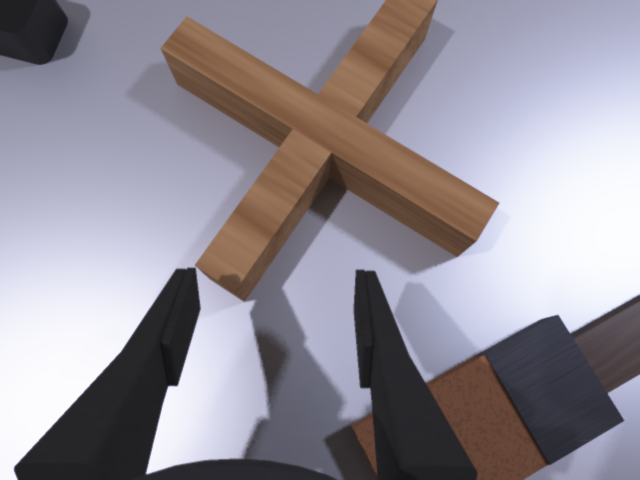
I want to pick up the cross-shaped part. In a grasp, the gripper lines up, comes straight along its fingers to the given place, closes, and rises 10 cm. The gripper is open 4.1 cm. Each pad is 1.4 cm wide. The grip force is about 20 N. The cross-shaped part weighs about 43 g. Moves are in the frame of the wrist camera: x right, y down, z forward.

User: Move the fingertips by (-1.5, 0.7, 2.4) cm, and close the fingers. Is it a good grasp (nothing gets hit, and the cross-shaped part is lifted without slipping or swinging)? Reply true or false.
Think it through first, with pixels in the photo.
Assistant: Open fingertips: (168, 302) and (301, 304)
Their height above the table: 1.1 cm
Way in: clear.
The fingers overlap it by 0.3 cm from their tips.
They meet a corner or a slope.
That's too steep for friction to hold.
Answer: false

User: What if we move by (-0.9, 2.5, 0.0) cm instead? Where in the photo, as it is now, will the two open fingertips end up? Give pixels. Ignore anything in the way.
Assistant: (165, 381) and (321, 383)

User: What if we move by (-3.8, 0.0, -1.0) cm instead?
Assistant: (35, 289) and (203, 291)

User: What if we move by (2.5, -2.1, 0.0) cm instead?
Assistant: (295, 208) and (450, 210)
